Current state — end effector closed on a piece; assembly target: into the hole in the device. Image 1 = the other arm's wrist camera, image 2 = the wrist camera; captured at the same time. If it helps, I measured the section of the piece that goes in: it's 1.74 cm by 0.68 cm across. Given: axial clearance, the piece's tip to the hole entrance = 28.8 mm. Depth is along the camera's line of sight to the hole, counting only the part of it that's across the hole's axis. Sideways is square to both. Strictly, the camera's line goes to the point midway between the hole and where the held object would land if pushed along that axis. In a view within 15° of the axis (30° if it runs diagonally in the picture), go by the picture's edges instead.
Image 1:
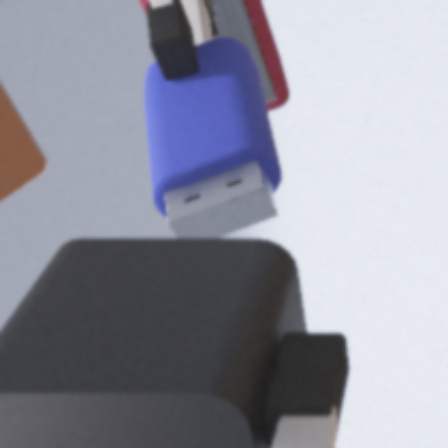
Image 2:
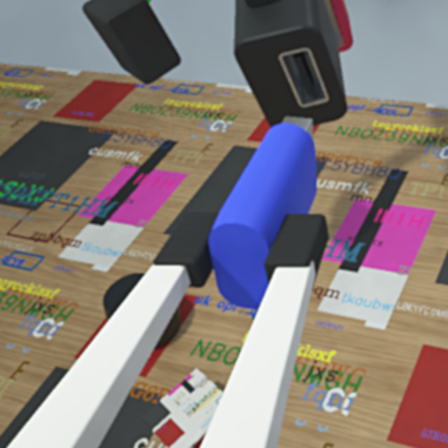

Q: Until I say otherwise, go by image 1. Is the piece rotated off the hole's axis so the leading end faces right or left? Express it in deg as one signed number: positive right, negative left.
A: +20

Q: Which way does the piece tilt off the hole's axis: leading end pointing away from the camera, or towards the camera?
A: Away

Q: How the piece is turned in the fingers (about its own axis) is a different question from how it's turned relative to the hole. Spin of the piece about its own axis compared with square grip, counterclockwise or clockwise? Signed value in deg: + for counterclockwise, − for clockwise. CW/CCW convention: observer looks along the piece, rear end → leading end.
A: -5

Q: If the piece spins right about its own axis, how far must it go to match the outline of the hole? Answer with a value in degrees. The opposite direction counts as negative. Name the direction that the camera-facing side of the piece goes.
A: +14

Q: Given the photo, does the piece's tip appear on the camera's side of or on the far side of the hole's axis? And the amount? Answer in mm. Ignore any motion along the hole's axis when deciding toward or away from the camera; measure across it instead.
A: 1.9 mm to the camera's side

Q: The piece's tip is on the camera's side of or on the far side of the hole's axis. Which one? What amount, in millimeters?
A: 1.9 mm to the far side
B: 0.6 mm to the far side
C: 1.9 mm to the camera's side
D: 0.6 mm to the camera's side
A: C
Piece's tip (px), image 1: (224, 220)
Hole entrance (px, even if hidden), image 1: (186, 328)
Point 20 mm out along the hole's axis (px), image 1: (217, 259)
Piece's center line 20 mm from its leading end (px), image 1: (213, 152)
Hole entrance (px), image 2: (304, 78)
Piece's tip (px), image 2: (300, 147)
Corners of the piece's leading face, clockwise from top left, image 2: (285, 115), (312, 118), (315, 177), (290, 175)
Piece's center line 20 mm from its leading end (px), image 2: (280, 189)
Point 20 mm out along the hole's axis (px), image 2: (308, 124)
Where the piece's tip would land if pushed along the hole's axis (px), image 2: (295, 79)
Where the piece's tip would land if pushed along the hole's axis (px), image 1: (180, 314)

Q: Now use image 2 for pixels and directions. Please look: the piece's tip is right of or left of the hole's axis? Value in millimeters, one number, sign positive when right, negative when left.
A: -2.5

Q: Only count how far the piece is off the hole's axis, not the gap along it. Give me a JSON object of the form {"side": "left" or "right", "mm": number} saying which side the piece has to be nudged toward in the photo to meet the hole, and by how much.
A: {"side": "right", "mm": 2.5}
